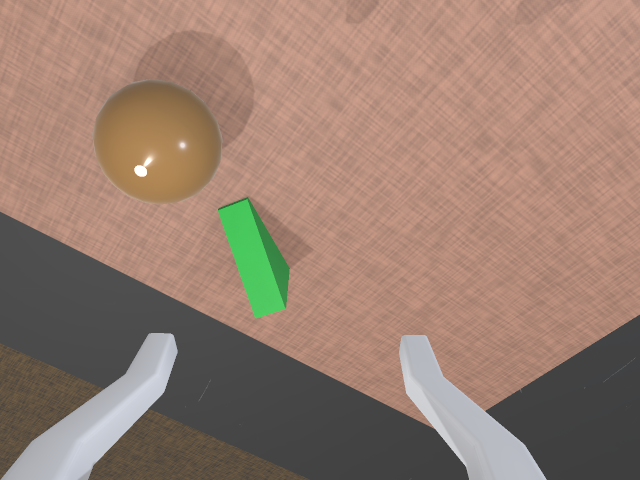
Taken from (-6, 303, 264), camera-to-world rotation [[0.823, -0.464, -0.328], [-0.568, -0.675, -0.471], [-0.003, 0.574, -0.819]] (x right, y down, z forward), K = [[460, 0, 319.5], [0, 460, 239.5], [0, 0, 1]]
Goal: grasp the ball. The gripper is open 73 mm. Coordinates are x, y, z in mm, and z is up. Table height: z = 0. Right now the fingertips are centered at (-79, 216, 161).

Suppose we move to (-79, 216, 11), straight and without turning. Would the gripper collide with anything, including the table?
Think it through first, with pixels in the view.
Path of the gripper's tip: (288, 344) to (303, 151)
Height above the table: 161 mm to 11 mm
After 125 mm, a finger hits the ball at (213, 169).
Answer: Yes.
